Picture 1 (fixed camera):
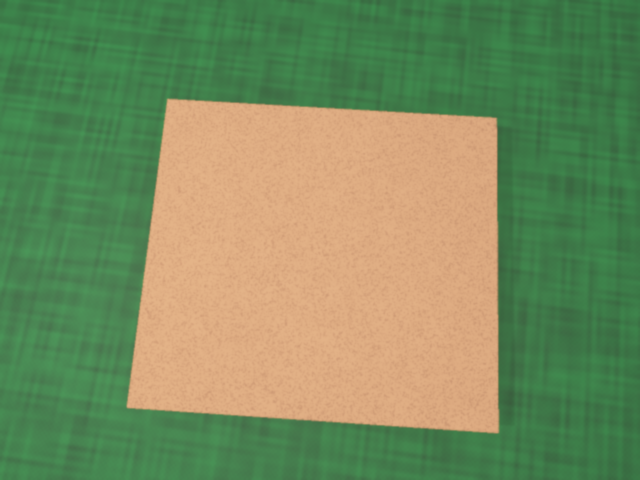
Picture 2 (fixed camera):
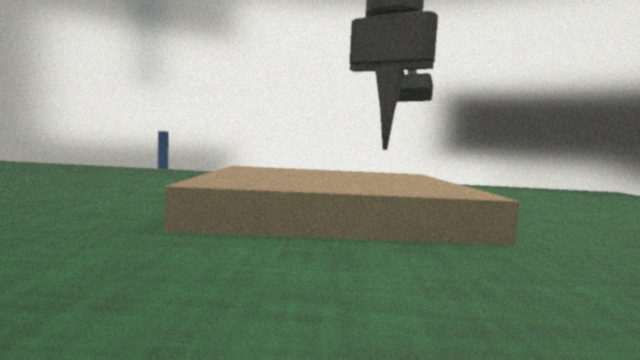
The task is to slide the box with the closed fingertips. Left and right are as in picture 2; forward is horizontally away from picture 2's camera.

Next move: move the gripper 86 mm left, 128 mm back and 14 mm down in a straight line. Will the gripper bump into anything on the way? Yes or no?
No
